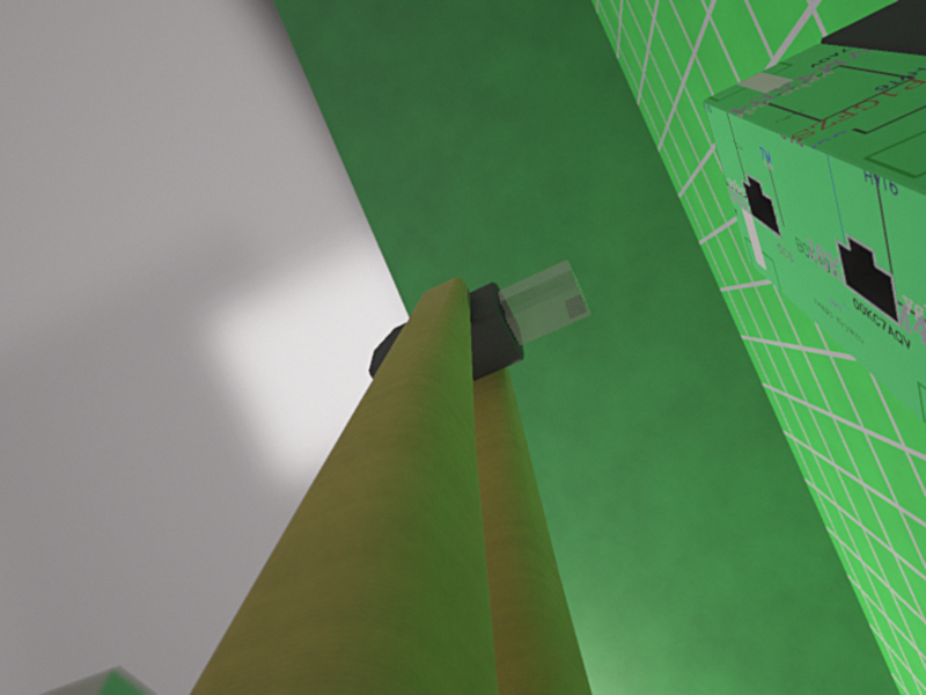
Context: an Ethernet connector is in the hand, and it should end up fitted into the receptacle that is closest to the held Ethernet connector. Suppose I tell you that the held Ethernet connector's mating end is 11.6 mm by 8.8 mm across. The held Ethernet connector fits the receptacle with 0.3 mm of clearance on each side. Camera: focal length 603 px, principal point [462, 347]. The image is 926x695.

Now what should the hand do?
It's lined up and straight, so guide it straight in.
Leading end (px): [580, 287]
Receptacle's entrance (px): [761, 207]
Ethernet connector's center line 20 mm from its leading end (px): [487, 329]
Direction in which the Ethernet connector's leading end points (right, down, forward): [0.89, -0.39, -0.23]
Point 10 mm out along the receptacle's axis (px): [707, 231]
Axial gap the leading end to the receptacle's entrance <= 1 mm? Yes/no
No
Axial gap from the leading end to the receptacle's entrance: 35 mm
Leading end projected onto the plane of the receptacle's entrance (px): [761, 207]
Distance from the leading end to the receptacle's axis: 0 mm
